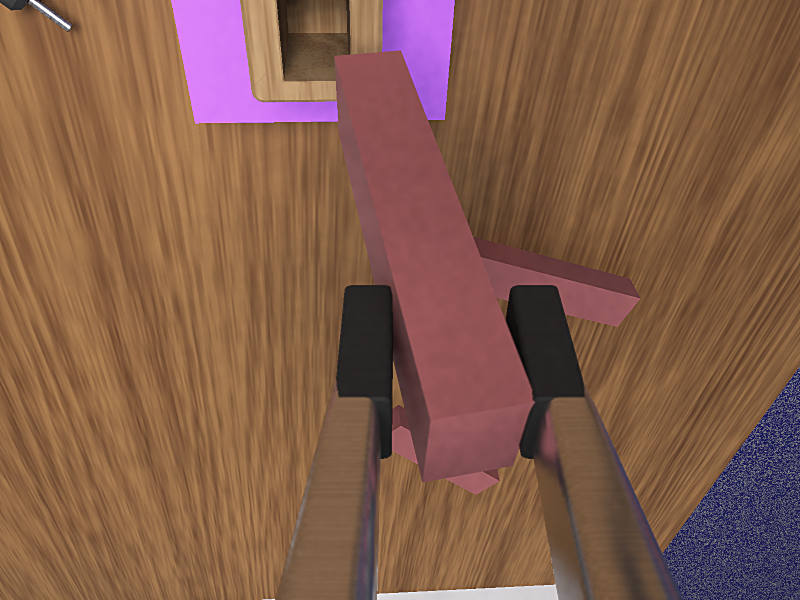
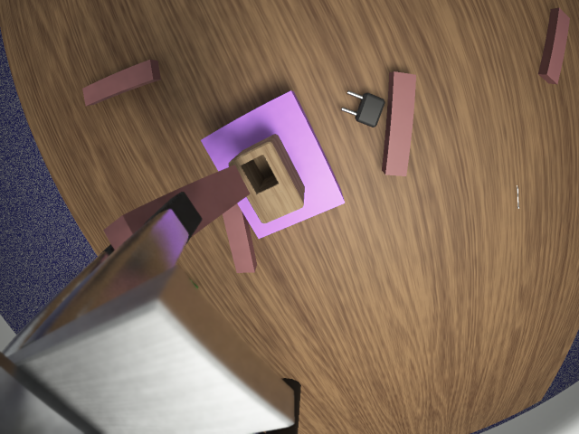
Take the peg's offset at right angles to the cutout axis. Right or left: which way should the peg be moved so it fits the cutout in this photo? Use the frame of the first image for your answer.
left
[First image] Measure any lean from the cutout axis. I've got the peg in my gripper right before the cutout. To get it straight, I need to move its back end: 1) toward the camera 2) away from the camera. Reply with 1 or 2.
1
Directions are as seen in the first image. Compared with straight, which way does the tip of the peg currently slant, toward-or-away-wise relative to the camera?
Toward the camera
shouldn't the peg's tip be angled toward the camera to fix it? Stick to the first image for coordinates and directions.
no
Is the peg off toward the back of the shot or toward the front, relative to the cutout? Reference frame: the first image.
Toward the back
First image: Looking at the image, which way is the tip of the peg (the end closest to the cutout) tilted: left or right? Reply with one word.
left
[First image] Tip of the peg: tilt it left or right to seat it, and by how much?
Right by 7°
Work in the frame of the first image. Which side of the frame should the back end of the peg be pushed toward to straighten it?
Left
